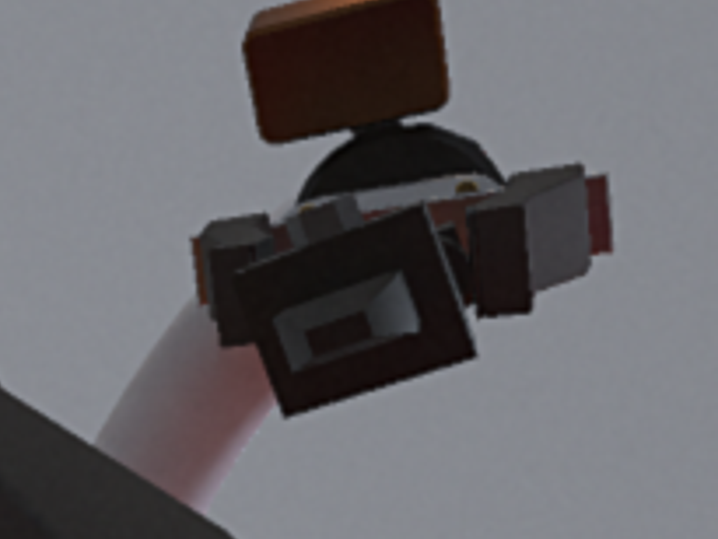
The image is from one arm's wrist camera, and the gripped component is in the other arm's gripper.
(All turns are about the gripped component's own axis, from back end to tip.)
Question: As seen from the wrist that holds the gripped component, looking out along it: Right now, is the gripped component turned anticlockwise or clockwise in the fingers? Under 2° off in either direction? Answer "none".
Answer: clockwise
